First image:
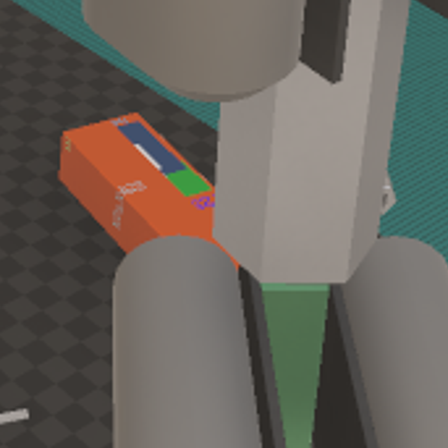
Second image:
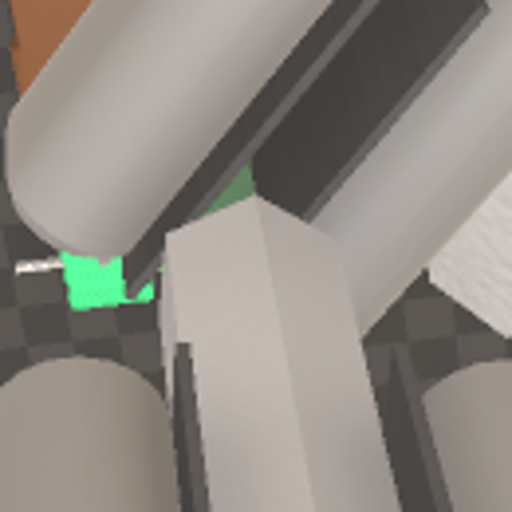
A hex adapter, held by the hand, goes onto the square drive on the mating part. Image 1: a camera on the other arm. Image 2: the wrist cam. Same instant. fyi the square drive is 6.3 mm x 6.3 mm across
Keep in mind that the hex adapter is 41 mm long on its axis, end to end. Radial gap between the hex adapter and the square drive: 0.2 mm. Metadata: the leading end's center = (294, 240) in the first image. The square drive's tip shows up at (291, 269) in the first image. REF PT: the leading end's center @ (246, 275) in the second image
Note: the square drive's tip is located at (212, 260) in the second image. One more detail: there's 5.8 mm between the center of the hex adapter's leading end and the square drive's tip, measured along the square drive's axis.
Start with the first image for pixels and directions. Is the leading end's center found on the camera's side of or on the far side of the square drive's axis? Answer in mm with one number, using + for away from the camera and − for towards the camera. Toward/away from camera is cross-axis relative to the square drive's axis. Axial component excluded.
-3.0
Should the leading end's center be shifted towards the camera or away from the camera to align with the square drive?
away
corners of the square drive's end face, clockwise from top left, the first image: (254, 248), (321, 248), (329, 291), (260, 291)
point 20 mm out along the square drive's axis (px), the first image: (309, 88)
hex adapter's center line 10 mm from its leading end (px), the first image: (303, 148)
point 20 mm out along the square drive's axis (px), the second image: (234, 411)
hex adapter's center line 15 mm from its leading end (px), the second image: (265, 391)
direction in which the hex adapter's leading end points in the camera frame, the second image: [0.02, -0.48, 0.88]
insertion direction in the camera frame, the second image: [0.02, -0.48, 0.88]
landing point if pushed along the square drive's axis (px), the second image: (239, 235)
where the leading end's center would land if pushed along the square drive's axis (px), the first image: (289, 289)
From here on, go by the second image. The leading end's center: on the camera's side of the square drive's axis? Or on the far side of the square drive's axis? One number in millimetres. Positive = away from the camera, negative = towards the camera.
-1.9
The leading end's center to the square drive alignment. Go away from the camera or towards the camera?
away
